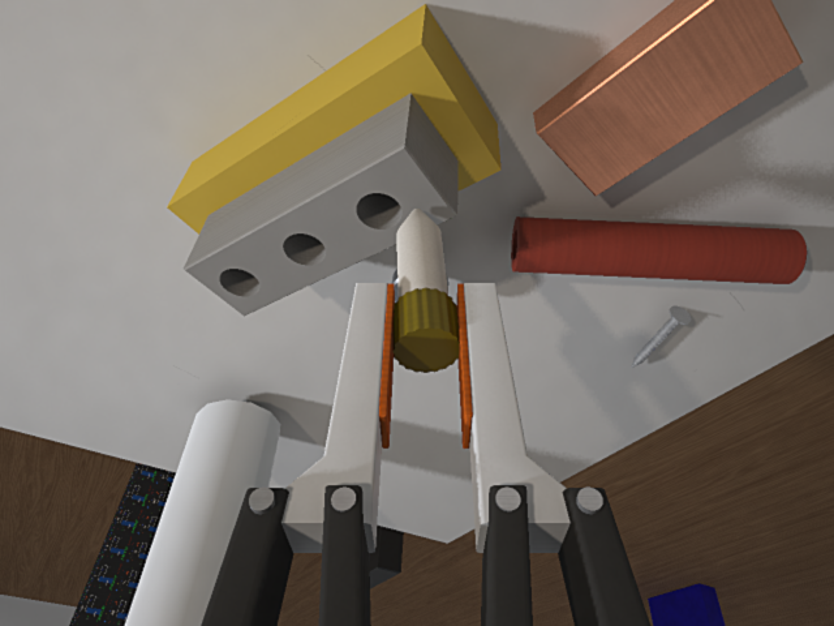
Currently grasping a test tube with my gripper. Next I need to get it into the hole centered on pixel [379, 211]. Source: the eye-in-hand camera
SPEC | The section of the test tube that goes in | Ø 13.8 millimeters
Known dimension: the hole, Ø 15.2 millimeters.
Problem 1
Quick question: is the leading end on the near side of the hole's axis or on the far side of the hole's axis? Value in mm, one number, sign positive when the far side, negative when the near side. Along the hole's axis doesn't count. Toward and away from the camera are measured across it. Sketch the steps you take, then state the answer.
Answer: Leading end at (417, 212), hole at (379, 211)
Gap along the axis ≈ 2.7 mm
Pushed straight in, it lands at (417, 207)
Its miss has a component of 9.1 px to the near side
Scale that way ≈ 2.41 px/mm
Offset = 9.1 / 2.41 = 3.8 mm
=> -3.8
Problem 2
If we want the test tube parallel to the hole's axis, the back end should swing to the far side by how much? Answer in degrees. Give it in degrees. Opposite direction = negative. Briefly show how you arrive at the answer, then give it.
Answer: If it were straight, the test tube would be seen about 39° from end-on
It's seen about 35° from end-on
Its back end leans 39 - 35 = 4° to the near side, so its leading end points to the far side
=> 4
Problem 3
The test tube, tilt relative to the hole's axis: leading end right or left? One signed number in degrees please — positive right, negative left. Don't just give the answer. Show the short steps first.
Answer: Leading end at (417, 212)
50 mm back along its center line: (425, 324)
If it were straight, that would be at (407, 331)
The difference has a component of 16.7 px right
At about 3.78 px/mm, that's 16.7 / 3.78 = 4.4 mm
Its back end leans asin(4.4 / 50) = 5° that way, so its leading end points left
=> -5
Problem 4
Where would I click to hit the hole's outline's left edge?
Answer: (356, 208)
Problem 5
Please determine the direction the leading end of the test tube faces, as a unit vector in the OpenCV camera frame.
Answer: [-0.05, -0.70, 0.71]
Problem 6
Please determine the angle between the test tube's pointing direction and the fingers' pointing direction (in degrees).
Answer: 3
